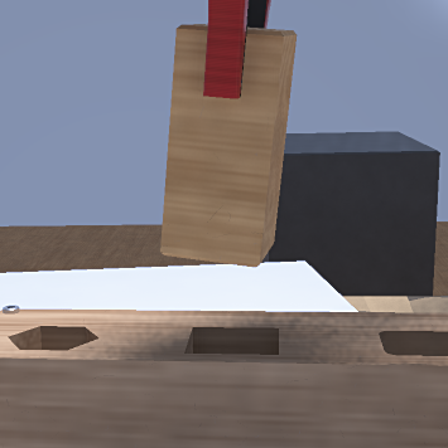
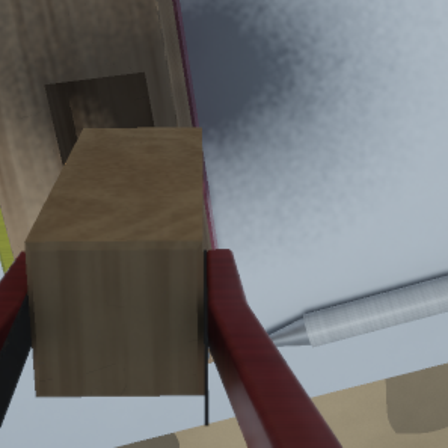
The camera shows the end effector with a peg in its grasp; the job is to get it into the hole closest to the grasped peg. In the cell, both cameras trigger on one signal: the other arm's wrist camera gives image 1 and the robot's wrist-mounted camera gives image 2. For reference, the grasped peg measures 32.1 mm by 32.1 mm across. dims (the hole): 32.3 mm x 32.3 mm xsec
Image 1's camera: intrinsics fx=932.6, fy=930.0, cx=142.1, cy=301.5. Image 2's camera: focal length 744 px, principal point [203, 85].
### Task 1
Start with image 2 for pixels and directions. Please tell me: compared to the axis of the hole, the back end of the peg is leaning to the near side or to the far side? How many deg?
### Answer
Near side, 6°
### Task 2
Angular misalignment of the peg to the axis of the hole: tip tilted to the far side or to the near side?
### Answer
Far side
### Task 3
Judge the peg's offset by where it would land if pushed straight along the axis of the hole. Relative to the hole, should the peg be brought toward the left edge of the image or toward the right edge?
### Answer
It should be brought toward the left edge.
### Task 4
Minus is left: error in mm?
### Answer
16.5 mm
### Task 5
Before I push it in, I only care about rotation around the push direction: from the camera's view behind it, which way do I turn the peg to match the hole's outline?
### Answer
Counterclockwise
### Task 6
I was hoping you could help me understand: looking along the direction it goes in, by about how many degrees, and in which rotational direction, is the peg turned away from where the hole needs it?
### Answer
8° clockwise
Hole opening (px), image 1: [233, 340]
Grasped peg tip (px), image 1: [218, 250]
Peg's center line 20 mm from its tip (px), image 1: [224, 191]
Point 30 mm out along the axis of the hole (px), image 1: [233, 258]
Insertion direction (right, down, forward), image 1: [0.03, 0.97, 0.25]
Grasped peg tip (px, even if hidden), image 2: [144, 182]
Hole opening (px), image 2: [103, 125]
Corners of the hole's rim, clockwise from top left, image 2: [44, 84], [144, 71], [161, 164], [65, 175]
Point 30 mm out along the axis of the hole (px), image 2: [87, 166]
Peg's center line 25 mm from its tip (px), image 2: [137, 219]
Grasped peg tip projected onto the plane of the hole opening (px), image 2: [156, 130]
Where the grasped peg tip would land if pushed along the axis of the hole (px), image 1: [219, 354]
